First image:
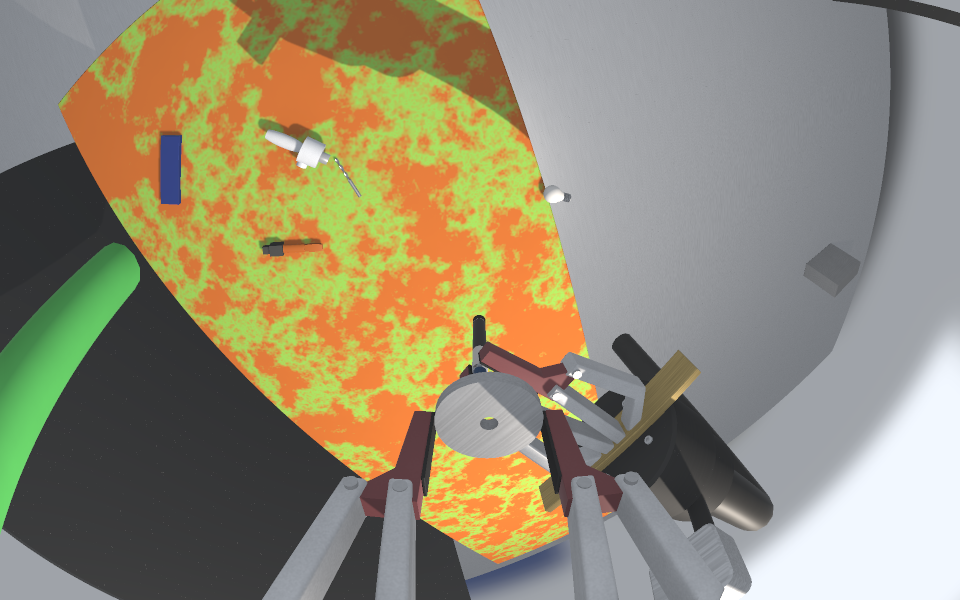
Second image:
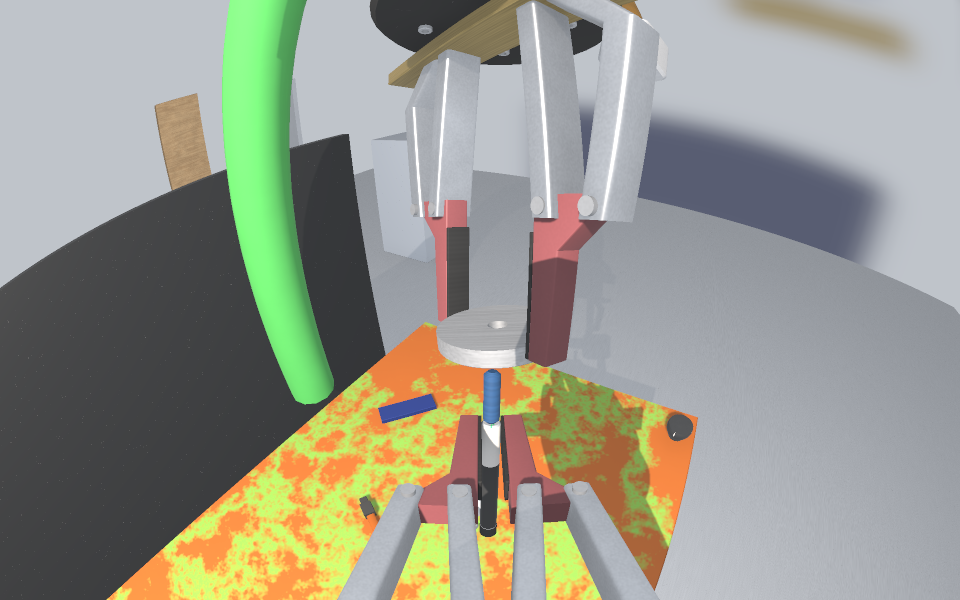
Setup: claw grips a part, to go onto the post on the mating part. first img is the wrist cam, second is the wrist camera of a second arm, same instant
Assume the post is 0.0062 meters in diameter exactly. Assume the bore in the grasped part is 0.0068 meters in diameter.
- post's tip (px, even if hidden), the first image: (480,395)
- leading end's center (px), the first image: (488,413)
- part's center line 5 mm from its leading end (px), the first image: (489,422)
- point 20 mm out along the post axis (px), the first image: (480,425)
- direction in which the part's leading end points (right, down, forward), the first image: [-0.02, -0.44, 0.90]
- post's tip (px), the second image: (492,371)
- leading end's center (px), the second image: (498,340)
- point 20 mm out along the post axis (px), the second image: (493,316)
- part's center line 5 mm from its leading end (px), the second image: (497,326)
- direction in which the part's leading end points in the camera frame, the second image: [0.07, 0.95, 0.30]
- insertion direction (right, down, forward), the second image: [-0.01, 0.98, 0.22]
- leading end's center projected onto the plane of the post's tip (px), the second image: (497,373)
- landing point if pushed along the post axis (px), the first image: (487,395)
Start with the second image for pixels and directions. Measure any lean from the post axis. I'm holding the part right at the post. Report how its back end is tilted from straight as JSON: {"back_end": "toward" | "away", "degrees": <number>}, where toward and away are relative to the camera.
{"back_end": "toward", "degrees": 4.9}
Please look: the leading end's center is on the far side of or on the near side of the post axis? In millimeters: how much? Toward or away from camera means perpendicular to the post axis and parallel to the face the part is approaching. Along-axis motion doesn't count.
2.3 mm to the near side
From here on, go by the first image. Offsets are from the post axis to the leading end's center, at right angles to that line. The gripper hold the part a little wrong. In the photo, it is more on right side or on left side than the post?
Right side
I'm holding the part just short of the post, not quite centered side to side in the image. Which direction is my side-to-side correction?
Leftward.
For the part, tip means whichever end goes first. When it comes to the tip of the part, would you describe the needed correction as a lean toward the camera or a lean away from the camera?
Away
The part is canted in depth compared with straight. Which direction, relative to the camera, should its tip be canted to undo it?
Away from the camera
